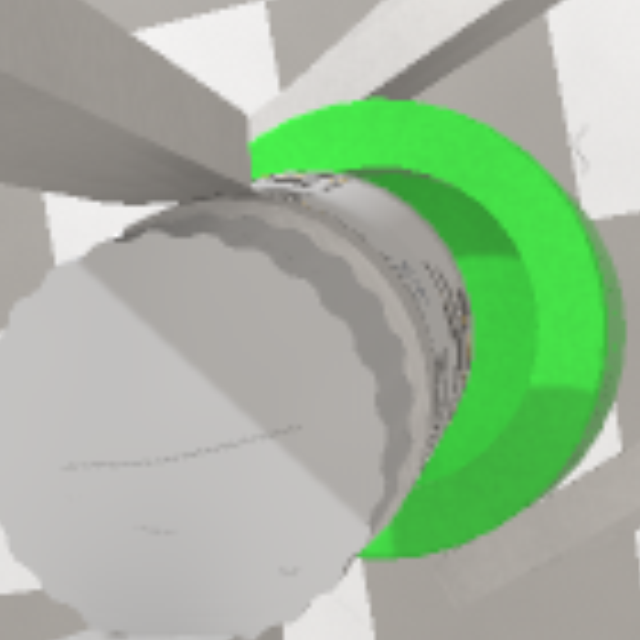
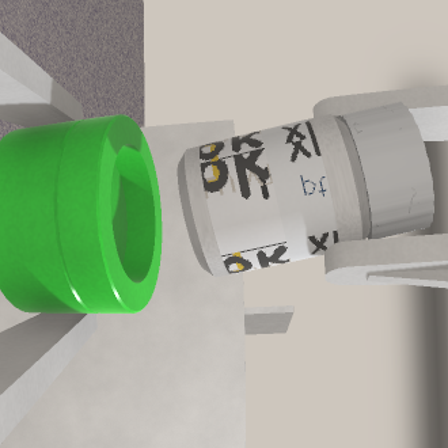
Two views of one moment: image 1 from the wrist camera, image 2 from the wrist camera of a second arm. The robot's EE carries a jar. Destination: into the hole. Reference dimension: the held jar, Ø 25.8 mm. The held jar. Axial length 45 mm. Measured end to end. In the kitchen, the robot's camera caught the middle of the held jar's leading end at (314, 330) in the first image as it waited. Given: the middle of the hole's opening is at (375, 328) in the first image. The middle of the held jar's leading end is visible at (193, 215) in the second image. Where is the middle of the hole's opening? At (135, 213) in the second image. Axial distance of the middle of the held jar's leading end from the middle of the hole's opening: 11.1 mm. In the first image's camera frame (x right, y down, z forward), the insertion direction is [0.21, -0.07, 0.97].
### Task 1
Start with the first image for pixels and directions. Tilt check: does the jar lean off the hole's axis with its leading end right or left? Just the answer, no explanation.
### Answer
Left
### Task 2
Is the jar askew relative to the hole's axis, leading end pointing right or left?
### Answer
Left
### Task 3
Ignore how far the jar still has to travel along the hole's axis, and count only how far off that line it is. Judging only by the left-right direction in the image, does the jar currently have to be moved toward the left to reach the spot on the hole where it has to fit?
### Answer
No
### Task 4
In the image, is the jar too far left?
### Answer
Yes
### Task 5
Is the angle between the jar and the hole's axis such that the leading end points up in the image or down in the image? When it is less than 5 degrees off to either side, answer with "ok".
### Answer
Up
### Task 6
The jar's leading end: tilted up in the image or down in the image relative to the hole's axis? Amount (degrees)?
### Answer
Up, 9 degrees
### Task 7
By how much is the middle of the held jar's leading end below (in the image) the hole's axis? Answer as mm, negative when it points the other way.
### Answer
0
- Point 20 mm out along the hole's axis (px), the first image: (324, 323)
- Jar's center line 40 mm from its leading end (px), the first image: (193, 429)
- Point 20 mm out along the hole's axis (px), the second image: (235, 206)
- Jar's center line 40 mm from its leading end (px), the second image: (391, 169)
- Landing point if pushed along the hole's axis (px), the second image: (139, 218)
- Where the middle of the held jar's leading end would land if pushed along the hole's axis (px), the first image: (344, 332)
